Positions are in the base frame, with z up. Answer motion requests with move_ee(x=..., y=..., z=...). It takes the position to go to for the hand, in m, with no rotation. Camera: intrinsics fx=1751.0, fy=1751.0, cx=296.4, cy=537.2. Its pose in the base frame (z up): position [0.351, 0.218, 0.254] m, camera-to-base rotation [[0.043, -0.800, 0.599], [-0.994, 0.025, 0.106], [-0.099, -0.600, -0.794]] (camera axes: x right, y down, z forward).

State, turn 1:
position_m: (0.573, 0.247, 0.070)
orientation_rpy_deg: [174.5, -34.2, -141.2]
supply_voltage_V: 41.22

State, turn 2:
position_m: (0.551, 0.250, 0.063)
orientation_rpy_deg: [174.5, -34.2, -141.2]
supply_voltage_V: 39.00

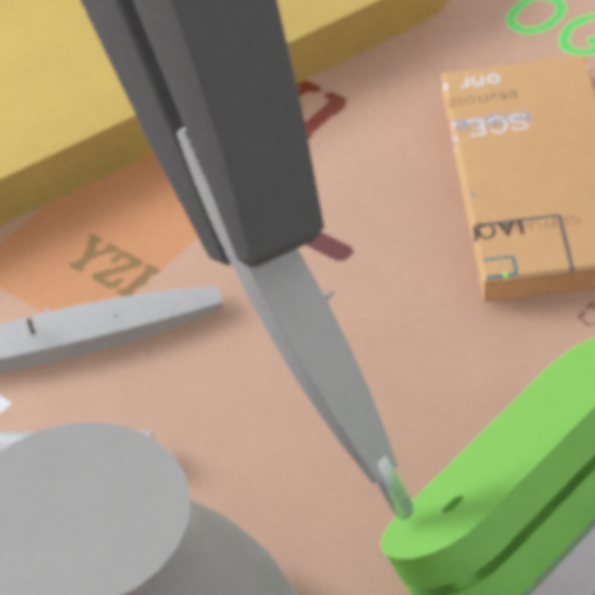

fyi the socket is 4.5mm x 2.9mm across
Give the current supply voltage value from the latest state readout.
39.00 V
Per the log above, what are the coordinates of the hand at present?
(0.551, 0.250, 0.063)
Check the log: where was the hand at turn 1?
(0.573, 0.247, 0.070)
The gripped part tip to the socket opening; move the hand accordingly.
move_ee(x=0.552, y=0.242, z=0.065)
